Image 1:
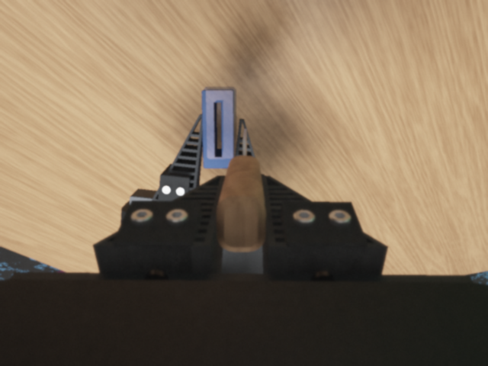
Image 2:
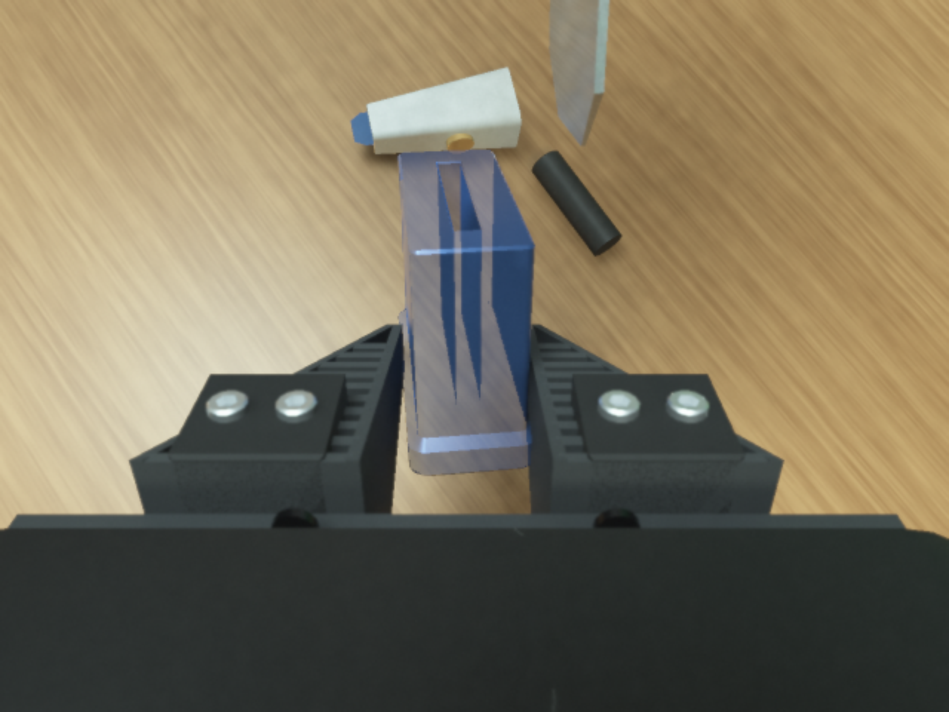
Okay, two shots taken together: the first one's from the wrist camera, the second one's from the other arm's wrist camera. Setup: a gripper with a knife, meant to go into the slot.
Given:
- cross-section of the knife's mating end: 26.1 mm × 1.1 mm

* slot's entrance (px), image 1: (217, 130)
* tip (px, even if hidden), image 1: (245, 153)
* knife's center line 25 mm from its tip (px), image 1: (244, 162)
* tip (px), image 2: (571, 130)
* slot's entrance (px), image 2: (457, 192)
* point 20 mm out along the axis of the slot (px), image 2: (455, 52)
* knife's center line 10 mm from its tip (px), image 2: (574, 51)
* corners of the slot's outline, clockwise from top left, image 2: (437, 162), (460, 161), (481, 229), (454, 230)
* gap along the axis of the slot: 11.8 mm
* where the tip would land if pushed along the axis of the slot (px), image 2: (565, 213)
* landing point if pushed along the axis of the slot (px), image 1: (245, 149)
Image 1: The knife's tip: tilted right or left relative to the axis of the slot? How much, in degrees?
right, 2°
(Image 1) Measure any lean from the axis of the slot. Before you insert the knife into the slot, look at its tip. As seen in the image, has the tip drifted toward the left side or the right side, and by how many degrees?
The right side, 2 degrees
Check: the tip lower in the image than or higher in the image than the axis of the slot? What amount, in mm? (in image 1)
lower, 10.3 mm
